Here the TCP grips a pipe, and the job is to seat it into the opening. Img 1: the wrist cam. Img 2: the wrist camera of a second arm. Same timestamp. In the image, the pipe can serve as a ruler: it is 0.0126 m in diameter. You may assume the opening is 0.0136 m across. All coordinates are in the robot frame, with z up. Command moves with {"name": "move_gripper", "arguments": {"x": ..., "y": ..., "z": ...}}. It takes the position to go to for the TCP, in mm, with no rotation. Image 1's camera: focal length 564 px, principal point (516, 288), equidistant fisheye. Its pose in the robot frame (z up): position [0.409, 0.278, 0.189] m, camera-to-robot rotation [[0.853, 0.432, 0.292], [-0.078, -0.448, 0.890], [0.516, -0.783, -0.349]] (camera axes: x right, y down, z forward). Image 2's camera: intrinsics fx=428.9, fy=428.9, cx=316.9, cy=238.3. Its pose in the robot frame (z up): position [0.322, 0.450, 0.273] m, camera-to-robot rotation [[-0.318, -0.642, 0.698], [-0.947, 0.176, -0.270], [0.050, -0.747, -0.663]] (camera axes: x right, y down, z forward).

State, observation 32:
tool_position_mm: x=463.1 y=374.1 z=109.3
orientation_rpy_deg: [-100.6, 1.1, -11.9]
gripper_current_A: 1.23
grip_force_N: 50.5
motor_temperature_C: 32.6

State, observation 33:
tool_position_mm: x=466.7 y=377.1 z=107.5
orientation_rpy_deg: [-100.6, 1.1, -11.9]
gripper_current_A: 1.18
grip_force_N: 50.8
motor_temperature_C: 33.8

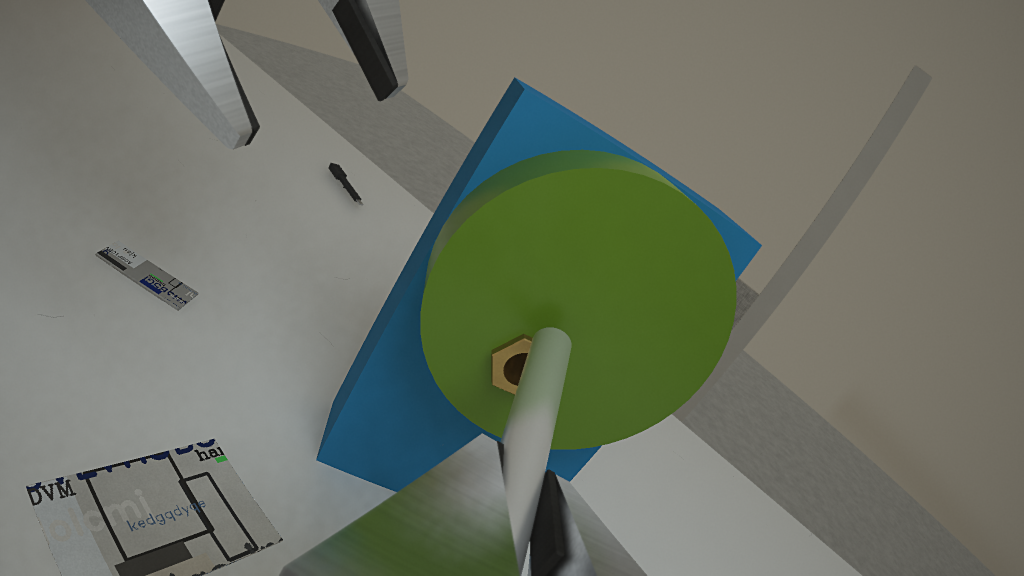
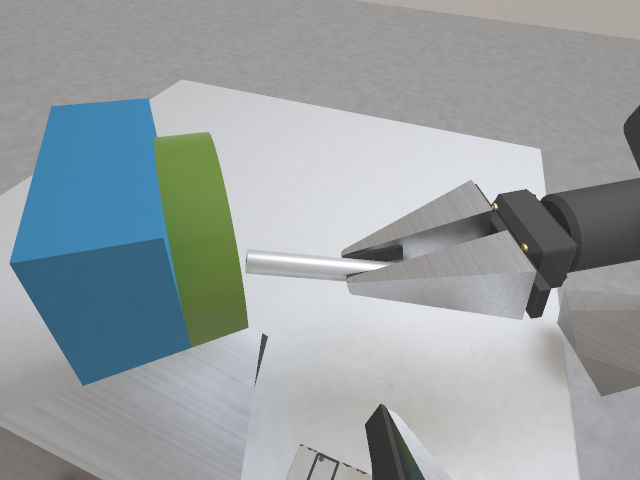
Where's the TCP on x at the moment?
466.7 mm
